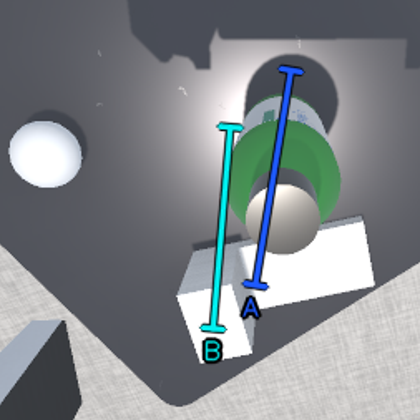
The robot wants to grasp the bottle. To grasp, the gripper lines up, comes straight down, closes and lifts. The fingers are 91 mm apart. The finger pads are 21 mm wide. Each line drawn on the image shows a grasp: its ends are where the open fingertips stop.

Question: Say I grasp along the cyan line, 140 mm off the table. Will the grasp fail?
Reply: Yes
